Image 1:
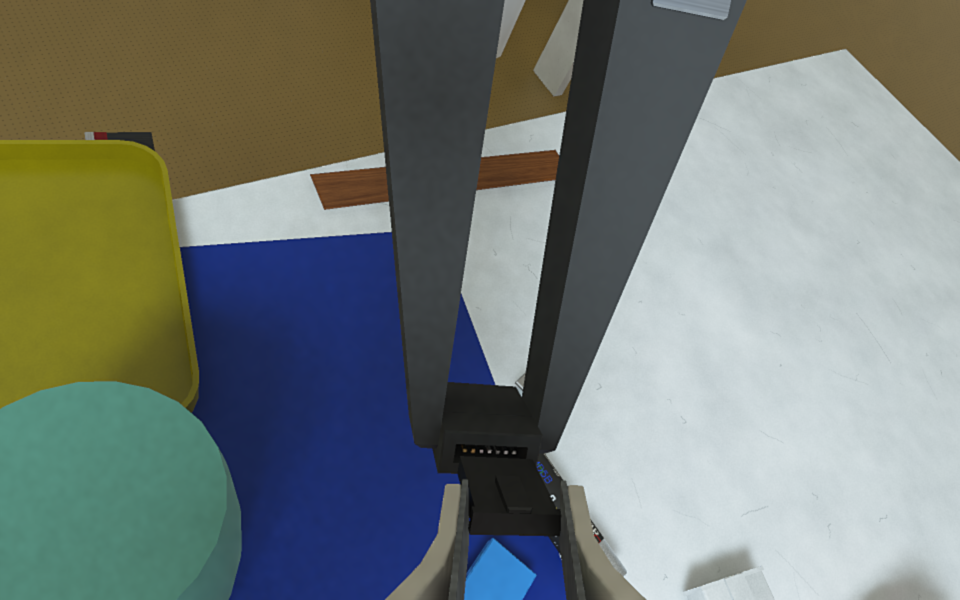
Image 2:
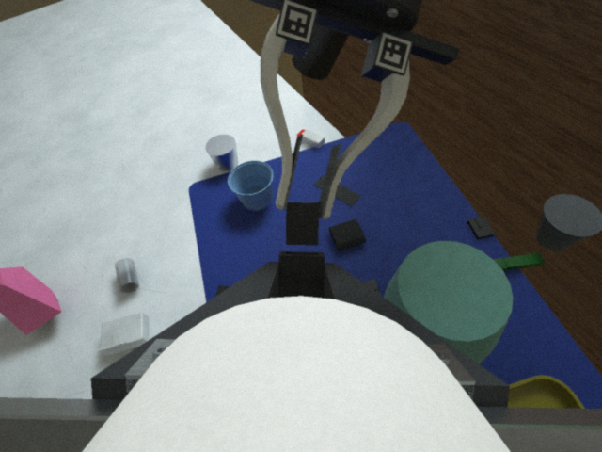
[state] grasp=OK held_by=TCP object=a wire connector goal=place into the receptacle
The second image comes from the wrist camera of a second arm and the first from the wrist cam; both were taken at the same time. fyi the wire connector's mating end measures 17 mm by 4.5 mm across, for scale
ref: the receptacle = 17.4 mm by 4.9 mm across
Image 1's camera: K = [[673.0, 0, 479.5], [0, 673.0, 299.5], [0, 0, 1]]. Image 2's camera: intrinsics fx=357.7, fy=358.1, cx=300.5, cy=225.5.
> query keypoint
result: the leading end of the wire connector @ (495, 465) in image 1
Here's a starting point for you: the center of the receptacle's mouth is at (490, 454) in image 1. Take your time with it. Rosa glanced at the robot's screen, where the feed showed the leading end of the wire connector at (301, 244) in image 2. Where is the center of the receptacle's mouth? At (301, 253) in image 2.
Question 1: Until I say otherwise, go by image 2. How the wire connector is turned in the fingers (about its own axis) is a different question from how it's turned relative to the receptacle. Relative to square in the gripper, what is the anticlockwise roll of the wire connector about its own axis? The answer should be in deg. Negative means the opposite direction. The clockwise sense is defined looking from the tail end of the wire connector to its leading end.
-9.5
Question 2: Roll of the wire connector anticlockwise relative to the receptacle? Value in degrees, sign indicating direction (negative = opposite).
0.0
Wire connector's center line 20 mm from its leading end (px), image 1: (514, 518)
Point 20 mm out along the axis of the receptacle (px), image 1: (509, 504)
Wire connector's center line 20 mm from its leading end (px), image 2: (302, 206)
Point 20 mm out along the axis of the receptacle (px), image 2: (302, 215)
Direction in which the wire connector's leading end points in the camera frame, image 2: [-0.02, 0.99, 0.10]
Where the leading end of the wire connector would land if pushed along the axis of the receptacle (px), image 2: (301, 253)
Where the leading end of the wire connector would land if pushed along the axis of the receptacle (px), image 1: (490, 454)
